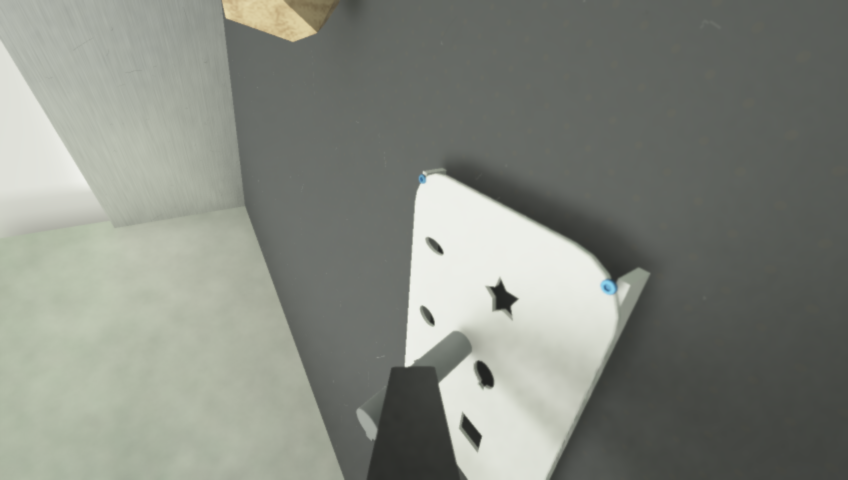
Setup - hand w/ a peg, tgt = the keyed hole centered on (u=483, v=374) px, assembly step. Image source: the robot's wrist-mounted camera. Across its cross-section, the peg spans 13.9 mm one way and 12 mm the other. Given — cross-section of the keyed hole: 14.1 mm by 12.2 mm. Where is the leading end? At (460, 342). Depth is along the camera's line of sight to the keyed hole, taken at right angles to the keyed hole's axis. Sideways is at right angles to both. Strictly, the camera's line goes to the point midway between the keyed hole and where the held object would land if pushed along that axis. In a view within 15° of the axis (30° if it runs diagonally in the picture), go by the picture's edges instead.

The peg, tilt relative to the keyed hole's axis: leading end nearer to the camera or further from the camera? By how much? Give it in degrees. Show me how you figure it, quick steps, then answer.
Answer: If it were straight, the peg would be seen about 59° from end-on
It's seen about 55° from end-on
Its tail end leans 59 - 55 = 4° nearer to the camera, so its leading end points further from the camera
Final answer: further, 4°
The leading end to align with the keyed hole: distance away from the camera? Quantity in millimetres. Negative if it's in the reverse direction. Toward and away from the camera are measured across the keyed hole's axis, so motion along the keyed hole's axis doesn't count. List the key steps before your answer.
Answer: Leading end at (460, 342), keyed hole at (483, 374)
Gap along the axis ≈ 2.3 mm
Pushed straight in, it lands at (464, 340)
Its miss has a component of 0.3 px further from the camera
Scale that way ≈ 1.25 px/mm
Offset = 0.3 / 1.25 = 0.2 mm
Final answer: -0.2
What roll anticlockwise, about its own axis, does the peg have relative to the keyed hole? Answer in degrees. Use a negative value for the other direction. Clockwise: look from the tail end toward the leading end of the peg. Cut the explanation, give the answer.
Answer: +2
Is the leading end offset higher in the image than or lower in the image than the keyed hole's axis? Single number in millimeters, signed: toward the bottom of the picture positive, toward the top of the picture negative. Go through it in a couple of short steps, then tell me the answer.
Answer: Leading end at (460, 342), keyed hole at (483, 374)
Gap along the axis ≈ 2.3 mm
Pushed straight in, it lands at (464, 340)
Its miss has a component of 38.7 px toward the top of the picture
Scale that way ≈ 2.53 px/mm
Offset = 38.7 / 2.53 = 15.3 mm
Final answer: -15.3
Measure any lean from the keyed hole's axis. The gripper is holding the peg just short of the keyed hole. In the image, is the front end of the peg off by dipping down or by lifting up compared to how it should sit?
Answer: up
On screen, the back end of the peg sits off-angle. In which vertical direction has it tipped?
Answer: Down
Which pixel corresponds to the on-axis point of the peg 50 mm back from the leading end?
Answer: (367, 424)
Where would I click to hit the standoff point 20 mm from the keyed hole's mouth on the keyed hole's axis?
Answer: (445, 397)
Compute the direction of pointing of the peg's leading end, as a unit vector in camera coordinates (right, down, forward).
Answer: [0.68, -0.35, 0.64]
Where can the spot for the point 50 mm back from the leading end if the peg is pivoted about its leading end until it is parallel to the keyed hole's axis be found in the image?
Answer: (351, 398)
